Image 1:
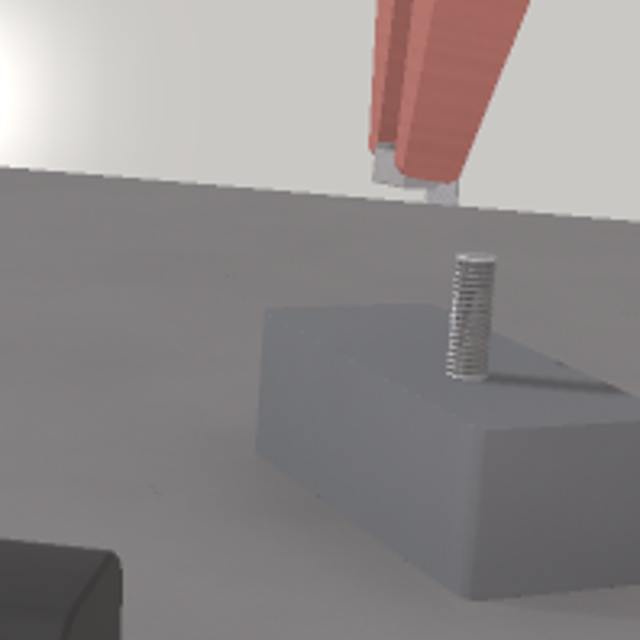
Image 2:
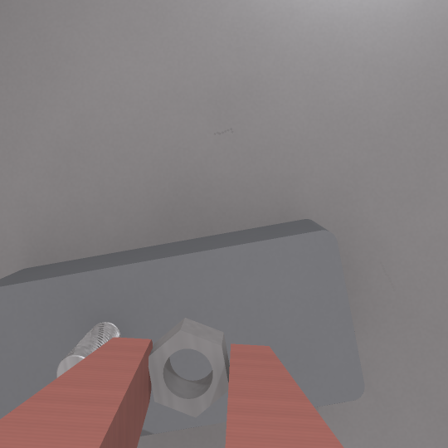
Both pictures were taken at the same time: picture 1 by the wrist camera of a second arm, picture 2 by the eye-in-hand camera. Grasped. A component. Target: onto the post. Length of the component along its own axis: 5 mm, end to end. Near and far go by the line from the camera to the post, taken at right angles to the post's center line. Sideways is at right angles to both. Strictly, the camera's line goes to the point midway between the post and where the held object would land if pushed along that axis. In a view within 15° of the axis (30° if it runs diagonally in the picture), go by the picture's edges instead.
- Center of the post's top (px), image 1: (476, 255)
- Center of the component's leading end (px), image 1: (404, 183)
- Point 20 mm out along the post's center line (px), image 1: (489, 113)
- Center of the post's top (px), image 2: (74, 374)
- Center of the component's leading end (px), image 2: (192, 357)
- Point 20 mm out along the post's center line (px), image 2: (15, 446)
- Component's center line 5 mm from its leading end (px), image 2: (188, 373)
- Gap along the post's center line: 7 mm
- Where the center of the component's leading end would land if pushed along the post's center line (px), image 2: (197, 340)
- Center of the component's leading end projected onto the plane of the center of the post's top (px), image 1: (401, 230)

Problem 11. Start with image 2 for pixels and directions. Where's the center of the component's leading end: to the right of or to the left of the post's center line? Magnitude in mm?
13 mm right

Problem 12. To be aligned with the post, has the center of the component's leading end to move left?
Yes

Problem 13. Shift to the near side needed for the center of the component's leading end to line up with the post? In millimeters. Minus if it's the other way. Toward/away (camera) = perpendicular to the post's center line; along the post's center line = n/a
-14

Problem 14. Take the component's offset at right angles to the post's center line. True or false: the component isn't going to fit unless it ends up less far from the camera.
False

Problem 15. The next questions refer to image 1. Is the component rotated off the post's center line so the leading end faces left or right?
Left

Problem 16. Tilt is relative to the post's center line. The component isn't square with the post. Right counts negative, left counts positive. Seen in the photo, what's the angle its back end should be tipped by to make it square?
3°
